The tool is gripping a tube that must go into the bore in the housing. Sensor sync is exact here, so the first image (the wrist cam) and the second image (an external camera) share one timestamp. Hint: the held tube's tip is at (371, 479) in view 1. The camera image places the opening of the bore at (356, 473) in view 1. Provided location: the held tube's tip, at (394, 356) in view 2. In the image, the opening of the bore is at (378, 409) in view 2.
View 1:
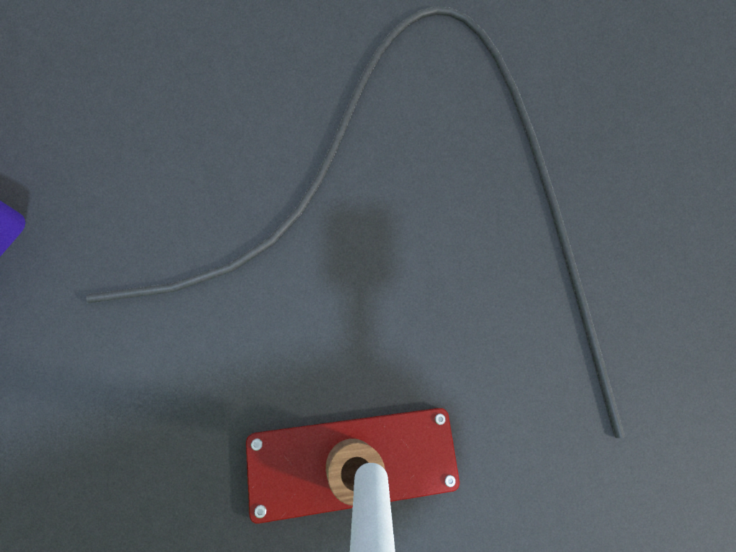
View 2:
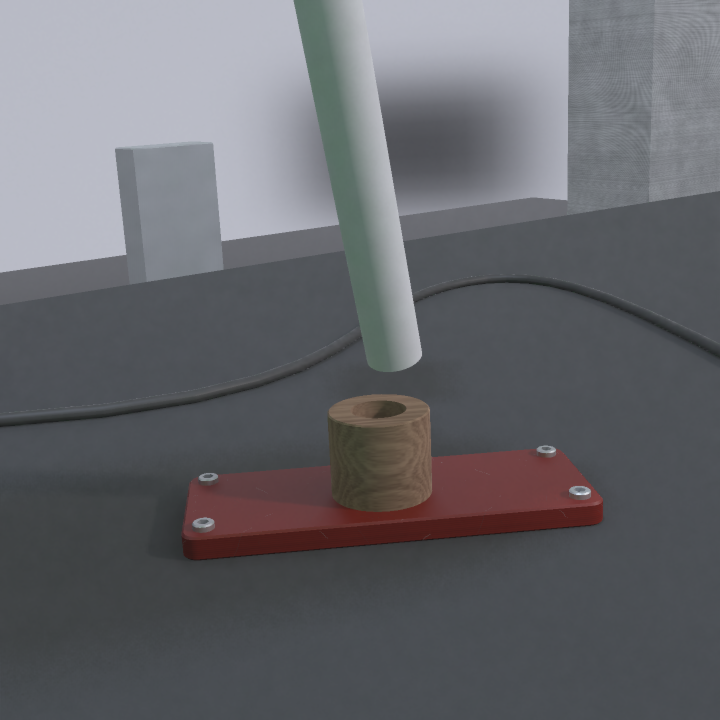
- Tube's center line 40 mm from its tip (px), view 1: (372, 535)
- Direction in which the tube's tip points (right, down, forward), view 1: [0.01, -0.01, 1.00]
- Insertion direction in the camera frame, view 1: [-0.12, 0.27, 0.96]
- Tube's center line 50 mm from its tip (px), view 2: (360, 175)
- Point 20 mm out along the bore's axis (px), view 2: (375, 334)
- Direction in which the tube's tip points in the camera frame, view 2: [0.18, 0.84, 0.52]
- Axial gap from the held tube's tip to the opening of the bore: 14.0 mm
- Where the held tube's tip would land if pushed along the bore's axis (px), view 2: (396, 408)
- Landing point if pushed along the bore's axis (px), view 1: (366, 473)
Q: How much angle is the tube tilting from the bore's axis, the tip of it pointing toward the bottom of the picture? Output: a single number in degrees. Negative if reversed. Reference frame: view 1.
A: -16
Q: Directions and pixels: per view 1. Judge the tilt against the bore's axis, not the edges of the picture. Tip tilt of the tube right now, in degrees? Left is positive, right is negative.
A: -7°
